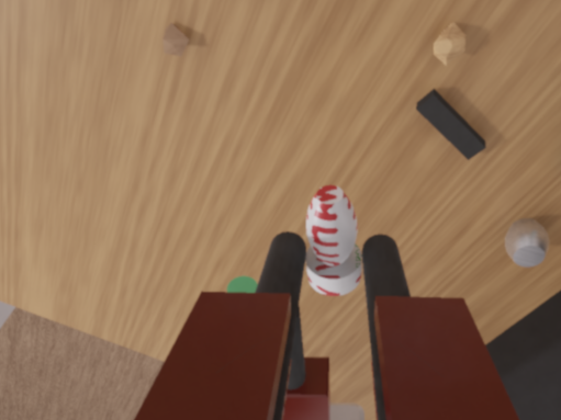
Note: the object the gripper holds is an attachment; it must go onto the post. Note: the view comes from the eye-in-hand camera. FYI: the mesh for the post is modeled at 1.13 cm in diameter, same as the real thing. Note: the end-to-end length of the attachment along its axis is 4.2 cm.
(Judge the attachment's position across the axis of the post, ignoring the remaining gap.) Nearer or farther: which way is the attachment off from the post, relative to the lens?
Farther
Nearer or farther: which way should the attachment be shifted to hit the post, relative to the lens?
Nearer
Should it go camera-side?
Yes.
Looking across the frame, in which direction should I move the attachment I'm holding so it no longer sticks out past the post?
To the left.
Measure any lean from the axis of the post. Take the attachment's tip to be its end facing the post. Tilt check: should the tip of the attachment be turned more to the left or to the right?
left
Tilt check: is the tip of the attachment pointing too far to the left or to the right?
right
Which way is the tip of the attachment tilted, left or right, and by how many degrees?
Right, 3 degrees
